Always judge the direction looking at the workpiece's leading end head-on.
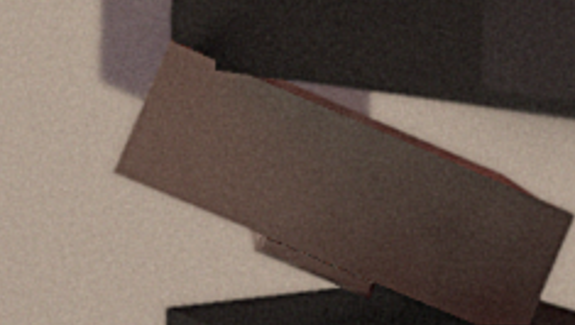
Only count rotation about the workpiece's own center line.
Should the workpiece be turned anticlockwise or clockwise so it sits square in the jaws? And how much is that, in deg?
Clockwise, 23°
